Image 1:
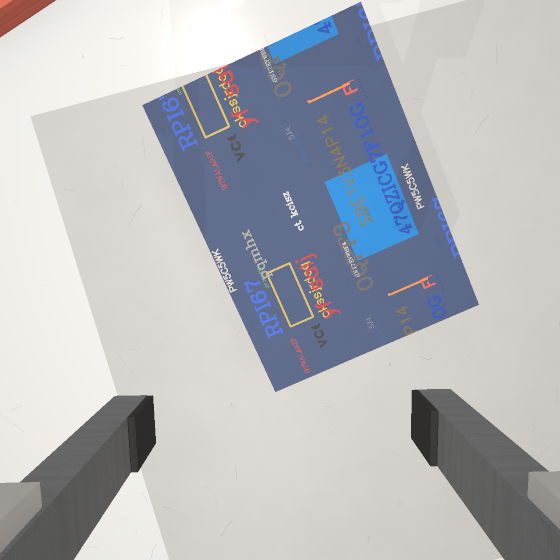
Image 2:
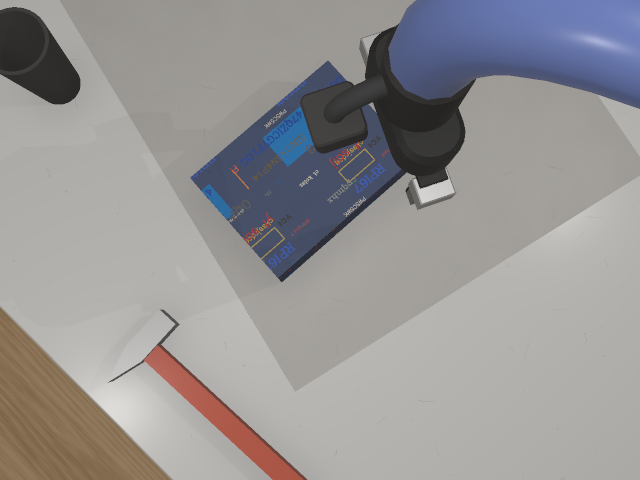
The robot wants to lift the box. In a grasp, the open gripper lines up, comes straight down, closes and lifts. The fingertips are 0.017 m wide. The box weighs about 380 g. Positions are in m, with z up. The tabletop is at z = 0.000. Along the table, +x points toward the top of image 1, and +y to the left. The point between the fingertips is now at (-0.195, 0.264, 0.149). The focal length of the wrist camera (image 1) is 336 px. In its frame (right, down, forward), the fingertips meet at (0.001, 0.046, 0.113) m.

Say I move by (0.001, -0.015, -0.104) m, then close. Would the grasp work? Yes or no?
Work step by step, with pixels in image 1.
Open fingertips: (237, 335) and (370, 332)
Their height above the table: 0.045 m
Way in: a finger hits the box at (384, 320).
Answer: No

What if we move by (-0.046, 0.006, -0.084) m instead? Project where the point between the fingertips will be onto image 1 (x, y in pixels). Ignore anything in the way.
(271, 418)
